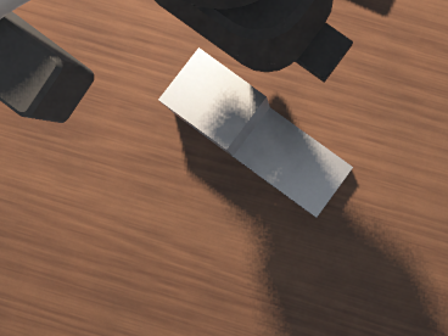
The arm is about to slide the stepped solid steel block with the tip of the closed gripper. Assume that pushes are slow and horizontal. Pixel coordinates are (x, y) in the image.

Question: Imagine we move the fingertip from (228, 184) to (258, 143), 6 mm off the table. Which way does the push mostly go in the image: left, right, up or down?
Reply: up

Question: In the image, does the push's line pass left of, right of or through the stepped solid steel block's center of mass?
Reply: Right of it

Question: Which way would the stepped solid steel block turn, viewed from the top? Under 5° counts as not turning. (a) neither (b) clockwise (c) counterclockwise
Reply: c
